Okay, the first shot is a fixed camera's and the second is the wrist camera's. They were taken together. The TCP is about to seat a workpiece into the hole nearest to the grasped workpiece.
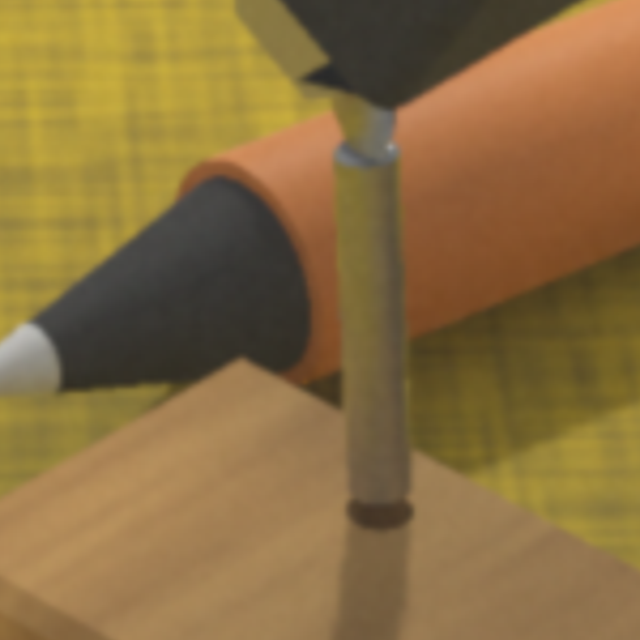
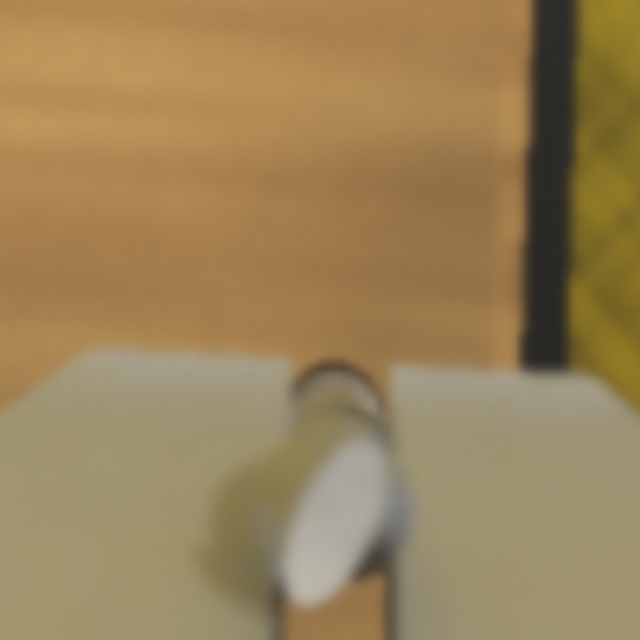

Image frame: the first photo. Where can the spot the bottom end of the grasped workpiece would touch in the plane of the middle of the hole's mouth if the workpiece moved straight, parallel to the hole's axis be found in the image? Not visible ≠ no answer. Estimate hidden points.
(379, 510)

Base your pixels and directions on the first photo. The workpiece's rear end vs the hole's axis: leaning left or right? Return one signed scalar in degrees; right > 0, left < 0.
-4

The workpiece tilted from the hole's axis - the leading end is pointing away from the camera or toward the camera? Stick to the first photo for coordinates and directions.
toward

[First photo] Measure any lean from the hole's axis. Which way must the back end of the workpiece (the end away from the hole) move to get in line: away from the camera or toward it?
Toward it

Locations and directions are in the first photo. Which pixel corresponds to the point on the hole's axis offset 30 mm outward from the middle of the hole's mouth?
(396, 73)

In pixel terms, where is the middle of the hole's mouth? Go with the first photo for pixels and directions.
(379, 510)

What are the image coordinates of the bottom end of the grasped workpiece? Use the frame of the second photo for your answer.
(334, 421)

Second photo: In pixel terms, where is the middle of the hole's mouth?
(334, 416)

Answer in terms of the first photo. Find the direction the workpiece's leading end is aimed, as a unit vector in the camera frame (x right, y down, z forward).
[0.04, 0.85, 0.52]

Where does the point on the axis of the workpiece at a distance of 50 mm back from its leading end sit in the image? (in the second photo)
(335, 517)

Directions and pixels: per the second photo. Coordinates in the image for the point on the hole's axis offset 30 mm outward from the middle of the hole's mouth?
(328, 558)

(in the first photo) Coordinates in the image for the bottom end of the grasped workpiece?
(380, 492)

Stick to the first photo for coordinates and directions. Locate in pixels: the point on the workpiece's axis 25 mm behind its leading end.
(365, 116)

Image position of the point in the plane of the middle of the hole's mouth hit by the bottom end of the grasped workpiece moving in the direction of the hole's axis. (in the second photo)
(334, 416)

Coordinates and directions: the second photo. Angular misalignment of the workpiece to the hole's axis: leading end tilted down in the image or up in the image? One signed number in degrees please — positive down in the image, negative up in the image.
+5

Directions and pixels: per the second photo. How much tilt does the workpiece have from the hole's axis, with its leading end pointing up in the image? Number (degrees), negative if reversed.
-5
